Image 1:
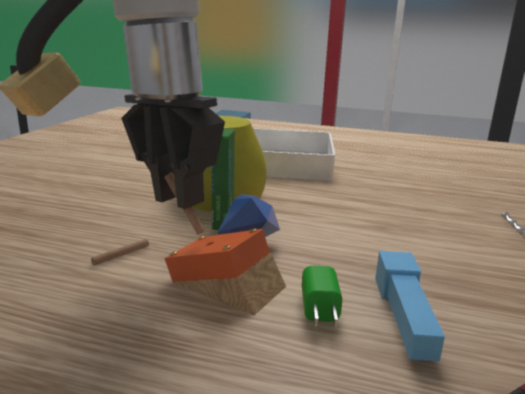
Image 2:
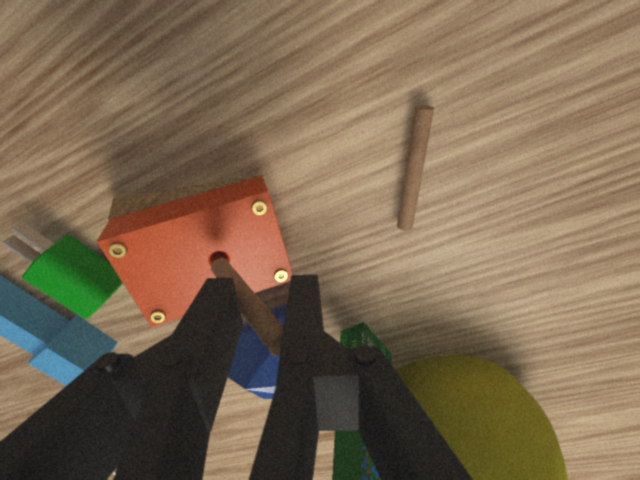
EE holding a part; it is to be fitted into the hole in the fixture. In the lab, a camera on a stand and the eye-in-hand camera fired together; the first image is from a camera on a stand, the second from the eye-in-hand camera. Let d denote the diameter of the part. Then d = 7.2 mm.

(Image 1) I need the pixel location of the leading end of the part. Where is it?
(201, 232)
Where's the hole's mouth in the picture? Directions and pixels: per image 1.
(208, 243)
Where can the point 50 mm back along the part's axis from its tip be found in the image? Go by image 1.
(169, 177)
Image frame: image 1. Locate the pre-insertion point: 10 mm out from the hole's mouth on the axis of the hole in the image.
(205, 232)
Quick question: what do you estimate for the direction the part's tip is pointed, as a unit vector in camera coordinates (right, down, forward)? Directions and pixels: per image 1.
[0.50, 0.86, -0.05]
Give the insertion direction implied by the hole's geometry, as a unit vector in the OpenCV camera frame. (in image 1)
[0.29, 0.95, 0.15]
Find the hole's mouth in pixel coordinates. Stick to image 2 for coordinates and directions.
(219, 259)
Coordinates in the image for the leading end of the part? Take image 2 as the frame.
(219, 266)
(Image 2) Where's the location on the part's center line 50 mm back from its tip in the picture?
(277, 340)
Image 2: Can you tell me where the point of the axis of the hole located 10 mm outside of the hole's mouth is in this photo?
(219, 272)
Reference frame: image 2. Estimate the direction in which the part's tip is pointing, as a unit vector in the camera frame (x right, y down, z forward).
[-0.55, -0.36, 0.75]
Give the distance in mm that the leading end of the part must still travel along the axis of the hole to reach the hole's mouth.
10.5 mm
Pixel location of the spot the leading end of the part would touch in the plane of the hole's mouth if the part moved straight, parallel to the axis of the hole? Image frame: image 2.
(219, 253)
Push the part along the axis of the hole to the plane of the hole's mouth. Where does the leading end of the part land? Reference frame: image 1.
(205, 245)
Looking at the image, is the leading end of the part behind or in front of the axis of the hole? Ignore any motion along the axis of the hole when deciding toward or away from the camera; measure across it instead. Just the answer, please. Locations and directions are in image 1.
in front
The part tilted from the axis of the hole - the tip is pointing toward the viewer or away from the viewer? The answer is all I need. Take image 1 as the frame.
toward
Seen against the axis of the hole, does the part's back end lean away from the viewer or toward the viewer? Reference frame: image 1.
away
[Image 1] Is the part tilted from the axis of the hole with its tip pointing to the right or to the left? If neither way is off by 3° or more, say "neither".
right
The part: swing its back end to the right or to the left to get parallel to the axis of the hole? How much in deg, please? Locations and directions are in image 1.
right, 11°
